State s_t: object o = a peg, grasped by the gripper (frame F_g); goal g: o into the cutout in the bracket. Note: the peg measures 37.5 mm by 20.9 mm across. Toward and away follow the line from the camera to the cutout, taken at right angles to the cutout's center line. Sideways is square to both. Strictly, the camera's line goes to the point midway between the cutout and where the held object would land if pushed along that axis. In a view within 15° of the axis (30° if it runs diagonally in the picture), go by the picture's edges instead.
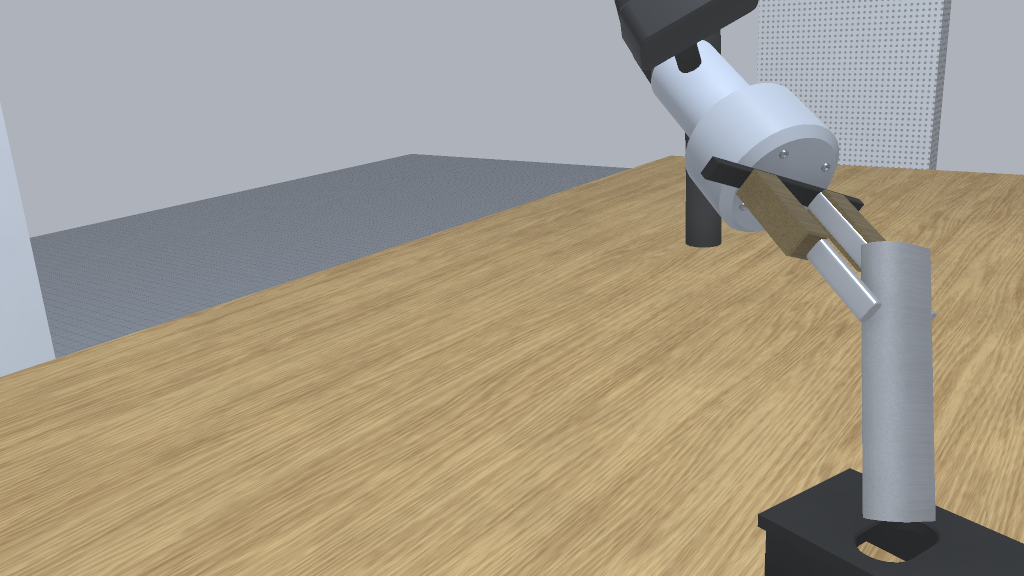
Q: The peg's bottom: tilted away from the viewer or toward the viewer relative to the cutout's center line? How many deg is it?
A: toward, 25 deg
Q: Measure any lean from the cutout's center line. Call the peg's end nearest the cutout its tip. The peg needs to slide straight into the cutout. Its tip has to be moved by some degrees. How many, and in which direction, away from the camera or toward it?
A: 25 degrees, away from the camera.
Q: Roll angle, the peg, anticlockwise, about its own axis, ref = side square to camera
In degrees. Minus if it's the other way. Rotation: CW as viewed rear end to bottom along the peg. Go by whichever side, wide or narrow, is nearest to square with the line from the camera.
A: -32
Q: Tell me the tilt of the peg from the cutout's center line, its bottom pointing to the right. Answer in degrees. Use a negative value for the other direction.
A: 5
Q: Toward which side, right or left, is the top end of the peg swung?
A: left
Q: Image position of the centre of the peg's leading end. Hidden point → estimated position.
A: (899, 518)
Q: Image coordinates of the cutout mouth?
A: (896, 537)
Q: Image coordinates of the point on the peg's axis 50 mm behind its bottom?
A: (897, 406)
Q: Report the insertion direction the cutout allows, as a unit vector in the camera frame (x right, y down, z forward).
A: [0.05, 0.95, 0.29]
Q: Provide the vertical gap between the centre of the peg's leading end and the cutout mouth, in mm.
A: 11 mm
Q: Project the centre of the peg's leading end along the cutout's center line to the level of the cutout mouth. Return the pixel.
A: (897, 539)
